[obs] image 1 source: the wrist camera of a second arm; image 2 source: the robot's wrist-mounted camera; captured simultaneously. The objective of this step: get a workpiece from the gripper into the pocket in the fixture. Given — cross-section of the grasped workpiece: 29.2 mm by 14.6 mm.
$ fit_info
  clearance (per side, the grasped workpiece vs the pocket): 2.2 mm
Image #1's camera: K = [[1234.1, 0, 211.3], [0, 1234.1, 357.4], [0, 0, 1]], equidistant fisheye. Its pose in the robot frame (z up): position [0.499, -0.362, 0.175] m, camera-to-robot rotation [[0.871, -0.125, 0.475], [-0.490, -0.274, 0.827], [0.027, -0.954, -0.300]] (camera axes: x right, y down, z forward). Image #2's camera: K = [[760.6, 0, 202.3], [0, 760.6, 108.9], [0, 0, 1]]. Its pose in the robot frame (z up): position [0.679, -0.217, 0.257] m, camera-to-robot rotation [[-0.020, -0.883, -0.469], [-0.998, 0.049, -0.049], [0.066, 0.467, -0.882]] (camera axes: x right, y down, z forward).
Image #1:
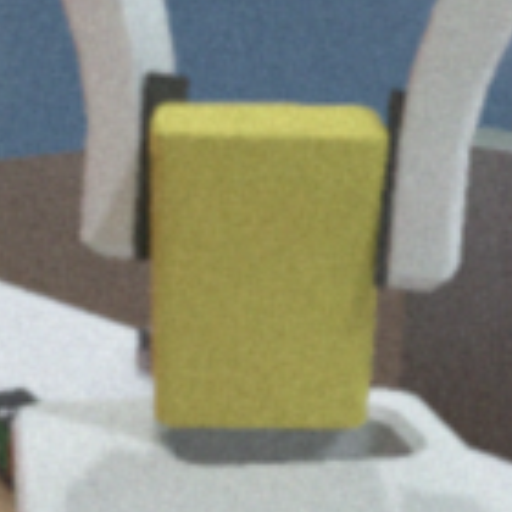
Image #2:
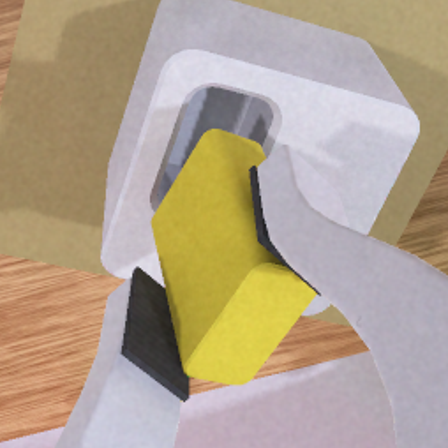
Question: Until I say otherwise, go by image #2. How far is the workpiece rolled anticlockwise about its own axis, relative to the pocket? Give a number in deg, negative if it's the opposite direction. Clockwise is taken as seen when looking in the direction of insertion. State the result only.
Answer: -10
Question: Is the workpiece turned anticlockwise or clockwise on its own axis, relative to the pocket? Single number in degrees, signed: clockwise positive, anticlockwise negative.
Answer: +10
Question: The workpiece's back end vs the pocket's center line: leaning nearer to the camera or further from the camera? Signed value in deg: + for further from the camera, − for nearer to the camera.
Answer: +6
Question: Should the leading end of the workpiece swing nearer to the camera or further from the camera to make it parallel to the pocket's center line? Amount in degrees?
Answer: further, 6°
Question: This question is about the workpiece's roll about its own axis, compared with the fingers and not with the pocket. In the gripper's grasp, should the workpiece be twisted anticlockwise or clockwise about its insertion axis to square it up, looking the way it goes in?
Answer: Clockwise
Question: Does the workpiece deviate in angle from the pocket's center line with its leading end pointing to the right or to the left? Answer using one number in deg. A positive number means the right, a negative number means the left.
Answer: -7
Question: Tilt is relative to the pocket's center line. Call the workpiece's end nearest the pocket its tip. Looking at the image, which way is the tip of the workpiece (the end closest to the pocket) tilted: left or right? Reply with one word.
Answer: left
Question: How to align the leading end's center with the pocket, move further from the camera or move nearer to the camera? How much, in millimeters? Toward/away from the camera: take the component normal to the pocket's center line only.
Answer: nearer, 3.5 mm
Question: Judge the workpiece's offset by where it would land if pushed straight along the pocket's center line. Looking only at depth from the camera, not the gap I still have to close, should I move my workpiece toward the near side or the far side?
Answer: Toward the near side.
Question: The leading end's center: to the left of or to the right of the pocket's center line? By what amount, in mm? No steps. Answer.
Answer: left, 2.8 mm
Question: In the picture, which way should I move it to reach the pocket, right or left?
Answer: right
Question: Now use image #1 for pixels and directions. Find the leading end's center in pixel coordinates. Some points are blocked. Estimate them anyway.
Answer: [259, 404]
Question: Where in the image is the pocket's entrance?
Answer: [290, 432]
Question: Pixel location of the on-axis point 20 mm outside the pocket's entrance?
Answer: [296, 293]
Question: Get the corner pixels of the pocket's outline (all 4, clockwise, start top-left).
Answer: [161, 413], [383, 405], [425, 451], [181, 462]
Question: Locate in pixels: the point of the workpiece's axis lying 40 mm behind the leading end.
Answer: [268, 125]
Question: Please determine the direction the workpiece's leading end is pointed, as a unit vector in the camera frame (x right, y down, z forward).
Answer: [-0.01, 0.89, 0.45]
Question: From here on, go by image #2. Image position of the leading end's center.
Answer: [205, 185]
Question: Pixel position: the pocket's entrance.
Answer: [214, 161]
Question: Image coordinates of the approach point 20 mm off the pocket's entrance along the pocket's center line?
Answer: [222, 214]
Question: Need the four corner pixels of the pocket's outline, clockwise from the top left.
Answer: [197, 85], [281, 107], [230, 229], [152, 211]
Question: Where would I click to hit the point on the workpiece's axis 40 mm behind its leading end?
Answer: [251, 325]
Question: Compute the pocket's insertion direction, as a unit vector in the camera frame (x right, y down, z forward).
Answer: [-0.07, -0.47, 0.88]
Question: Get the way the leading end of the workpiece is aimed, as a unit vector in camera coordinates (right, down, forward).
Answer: [-0.20, -0.54, 0.82]
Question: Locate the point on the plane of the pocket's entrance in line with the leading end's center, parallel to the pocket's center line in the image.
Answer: [203, 175]
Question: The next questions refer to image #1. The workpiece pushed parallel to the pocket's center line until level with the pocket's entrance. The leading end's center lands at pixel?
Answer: [258, 430]
